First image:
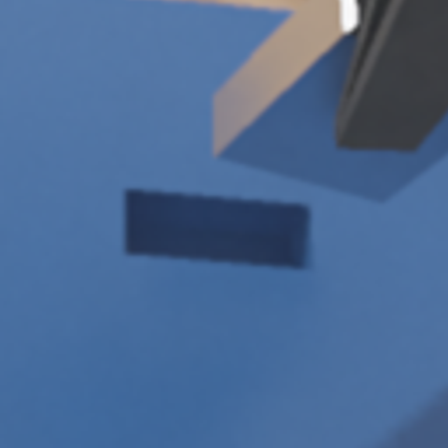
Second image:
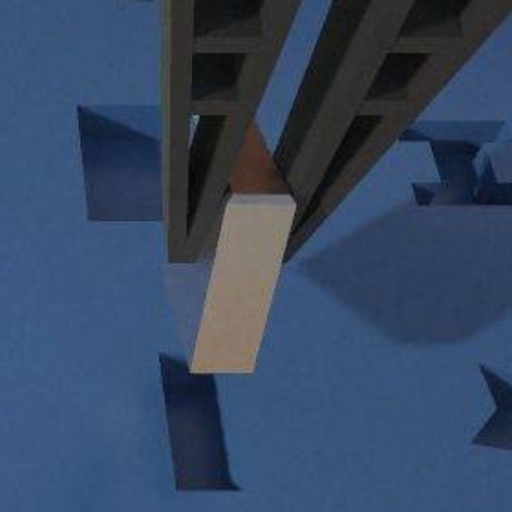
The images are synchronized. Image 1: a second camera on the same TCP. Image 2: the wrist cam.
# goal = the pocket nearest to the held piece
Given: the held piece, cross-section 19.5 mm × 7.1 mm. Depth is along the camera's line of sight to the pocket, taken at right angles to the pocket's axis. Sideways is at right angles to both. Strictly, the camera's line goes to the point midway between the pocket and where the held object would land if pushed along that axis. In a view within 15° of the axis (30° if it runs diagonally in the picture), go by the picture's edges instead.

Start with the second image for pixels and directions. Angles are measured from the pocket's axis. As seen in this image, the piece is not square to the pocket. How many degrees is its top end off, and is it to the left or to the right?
6 degrees, to the left
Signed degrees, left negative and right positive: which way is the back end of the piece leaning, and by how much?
-6°
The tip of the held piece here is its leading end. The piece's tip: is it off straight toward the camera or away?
Toward, by 16°.
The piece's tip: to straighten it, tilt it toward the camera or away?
Away, by 16°.
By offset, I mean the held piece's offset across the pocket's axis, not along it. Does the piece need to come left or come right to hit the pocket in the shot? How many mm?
Right, 3.3 mm
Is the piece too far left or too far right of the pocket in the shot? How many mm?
Left, 3.3 mm
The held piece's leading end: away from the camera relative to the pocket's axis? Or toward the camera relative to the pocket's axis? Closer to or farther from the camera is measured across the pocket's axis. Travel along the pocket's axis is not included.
away
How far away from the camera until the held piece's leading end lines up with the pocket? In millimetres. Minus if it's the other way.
-3.7
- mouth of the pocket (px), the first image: (218, 229)
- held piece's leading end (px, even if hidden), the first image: (295, 153)
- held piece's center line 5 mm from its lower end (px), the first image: (323, 128)
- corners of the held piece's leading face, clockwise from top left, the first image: (215, 107), (369, 151), (372, 199), (216, 156)
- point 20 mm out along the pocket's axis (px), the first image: (267, 123)
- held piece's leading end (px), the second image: (204, 326)
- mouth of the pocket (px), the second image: (199, 419)
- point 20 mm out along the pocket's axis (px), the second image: (237, 323)
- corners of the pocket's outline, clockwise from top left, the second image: (158, 353), (221, 353), (243, 491), (176, 491)
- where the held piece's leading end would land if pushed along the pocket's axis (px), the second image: (182, 388)
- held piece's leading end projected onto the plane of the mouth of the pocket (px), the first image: (260, 219)
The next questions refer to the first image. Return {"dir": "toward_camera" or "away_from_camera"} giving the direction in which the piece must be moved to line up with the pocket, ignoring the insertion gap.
{"dir": "toward_camera"}
